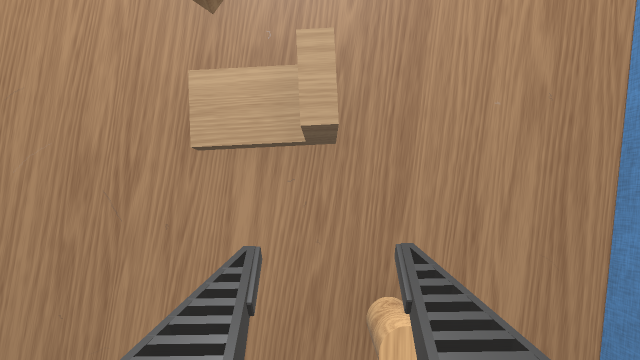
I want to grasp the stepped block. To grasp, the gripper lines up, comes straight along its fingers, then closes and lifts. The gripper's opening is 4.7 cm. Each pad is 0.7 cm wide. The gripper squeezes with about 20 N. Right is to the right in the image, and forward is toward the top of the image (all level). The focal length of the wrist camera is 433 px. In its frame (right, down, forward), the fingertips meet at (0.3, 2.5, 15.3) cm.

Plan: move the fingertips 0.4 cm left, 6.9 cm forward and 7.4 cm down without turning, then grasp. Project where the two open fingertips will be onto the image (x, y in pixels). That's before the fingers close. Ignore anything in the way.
(276, 105) and (364, 103)

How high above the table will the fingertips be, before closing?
4.6 cm

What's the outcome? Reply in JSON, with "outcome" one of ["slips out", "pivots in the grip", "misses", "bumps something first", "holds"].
{"outcome": "holds"}
